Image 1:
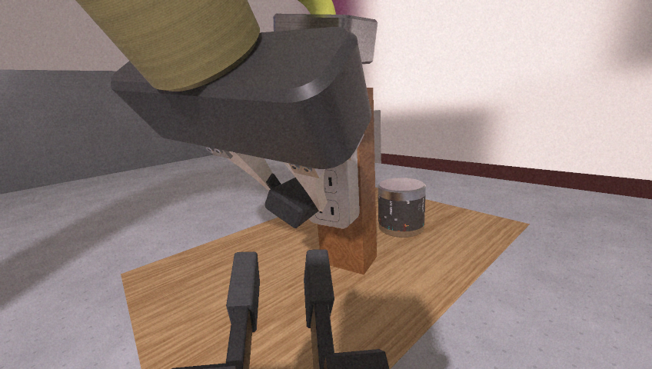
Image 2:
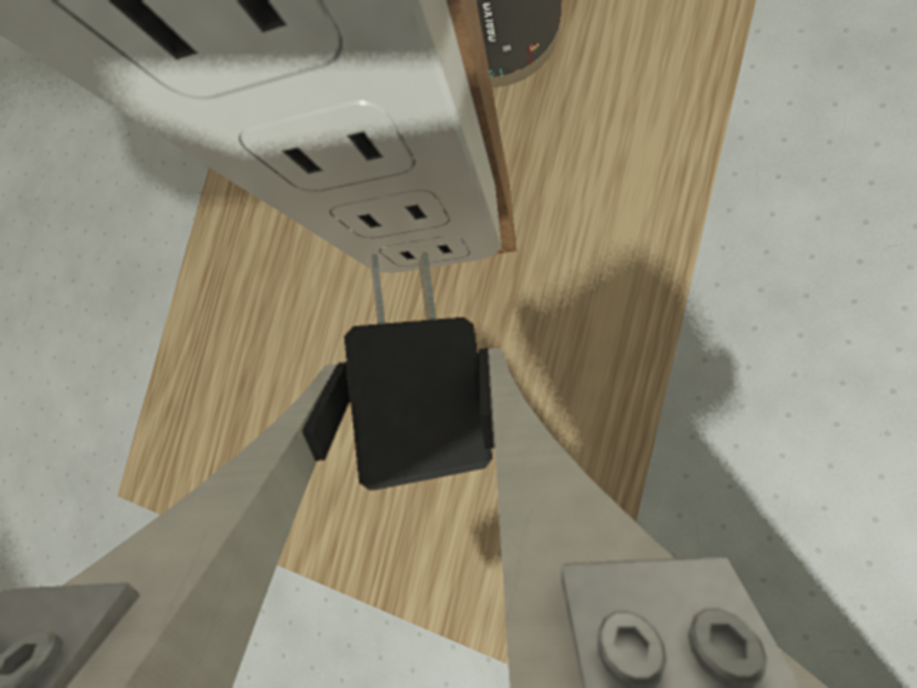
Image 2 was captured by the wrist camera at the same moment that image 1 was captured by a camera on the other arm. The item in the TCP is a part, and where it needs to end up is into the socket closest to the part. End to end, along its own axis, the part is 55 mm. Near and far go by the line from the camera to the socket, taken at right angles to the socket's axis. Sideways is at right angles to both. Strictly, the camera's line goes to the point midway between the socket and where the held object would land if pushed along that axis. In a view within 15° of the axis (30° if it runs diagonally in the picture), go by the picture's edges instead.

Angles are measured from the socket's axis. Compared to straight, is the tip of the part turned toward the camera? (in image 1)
No

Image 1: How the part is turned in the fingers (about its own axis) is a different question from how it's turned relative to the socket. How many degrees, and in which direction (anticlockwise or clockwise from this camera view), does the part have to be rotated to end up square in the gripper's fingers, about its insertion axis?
21°, anticlockwise

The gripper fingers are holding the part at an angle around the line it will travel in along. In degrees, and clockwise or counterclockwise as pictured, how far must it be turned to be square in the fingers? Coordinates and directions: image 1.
21 degrees, counterclockwise

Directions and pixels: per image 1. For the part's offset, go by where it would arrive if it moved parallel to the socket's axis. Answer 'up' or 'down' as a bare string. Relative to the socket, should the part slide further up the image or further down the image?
up

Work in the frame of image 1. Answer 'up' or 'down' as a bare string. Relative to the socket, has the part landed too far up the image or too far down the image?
down

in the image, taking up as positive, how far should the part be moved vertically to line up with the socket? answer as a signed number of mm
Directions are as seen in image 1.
+2 mm

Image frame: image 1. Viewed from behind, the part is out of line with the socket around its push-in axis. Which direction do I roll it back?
Counterclockwise

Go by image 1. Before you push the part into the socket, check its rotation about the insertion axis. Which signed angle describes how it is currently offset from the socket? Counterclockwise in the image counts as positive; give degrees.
-28°

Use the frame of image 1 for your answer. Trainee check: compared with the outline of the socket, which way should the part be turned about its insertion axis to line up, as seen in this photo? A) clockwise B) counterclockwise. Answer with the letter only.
B

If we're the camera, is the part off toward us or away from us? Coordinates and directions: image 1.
away from us

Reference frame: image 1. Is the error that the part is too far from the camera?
Yes
